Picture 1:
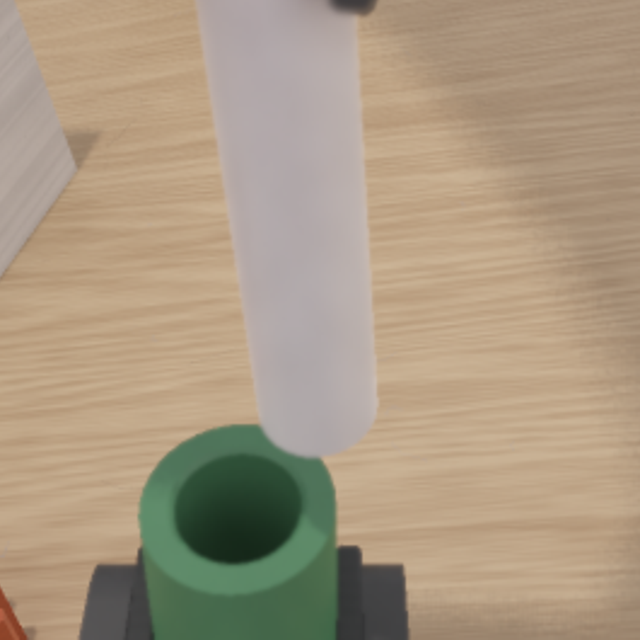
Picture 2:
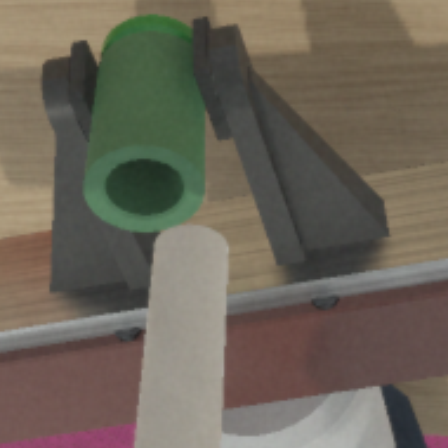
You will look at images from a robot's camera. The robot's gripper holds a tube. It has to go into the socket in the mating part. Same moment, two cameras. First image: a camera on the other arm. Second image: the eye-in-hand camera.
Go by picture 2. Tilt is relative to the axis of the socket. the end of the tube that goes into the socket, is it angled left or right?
right
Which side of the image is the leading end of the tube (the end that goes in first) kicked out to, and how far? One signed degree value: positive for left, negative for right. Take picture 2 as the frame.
-2°
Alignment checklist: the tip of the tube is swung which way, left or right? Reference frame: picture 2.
right
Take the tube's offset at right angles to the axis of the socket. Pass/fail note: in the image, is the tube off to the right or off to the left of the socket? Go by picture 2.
Off to the right
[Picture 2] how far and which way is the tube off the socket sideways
6.2 mm right
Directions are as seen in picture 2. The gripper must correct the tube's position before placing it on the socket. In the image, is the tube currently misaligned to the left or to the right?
To the right
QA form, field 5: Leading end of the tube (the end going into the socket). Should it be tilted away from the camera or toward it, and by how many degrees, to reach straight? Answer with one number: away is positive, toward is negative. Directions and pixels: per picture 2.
5°
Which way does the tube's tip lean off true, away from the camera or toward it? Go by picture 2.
Toward
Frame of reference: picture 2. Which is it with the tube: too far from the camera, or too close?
Too close to the camera, 1.9 mm.
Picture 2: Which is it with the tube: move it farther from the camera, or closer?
Move it farther from the camera, 1.9 mm.
